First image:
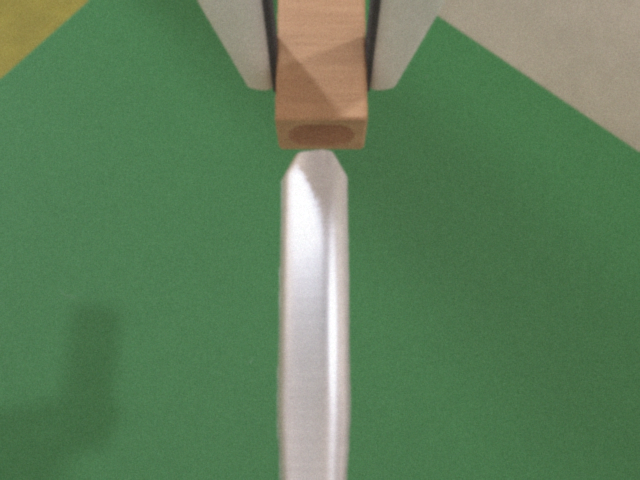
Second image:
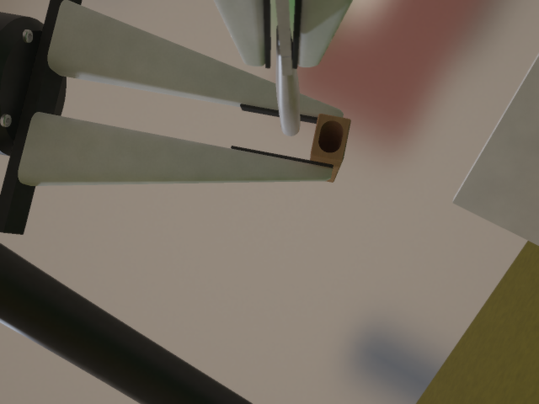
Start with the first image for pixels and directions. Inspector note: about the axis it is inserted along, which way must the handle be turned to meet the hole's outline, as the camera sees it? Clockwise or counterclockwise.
clockwise
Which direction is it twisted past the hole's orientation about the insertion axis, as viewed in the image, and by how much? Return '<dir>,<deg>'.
counterclockwise,16
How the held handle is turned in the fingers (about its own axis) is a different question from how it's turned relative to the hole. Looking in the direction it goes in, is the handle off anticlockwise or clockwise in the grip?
anticlockwise
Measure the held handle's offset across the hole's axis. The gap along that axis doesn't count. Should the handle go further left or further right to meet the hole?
right
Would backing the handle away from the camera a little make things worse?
No
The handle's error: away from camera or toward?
Toward the camera.
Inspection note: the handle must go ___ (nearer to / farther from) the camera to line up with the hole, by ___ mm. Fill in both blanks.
Farther from, 14.7 mm
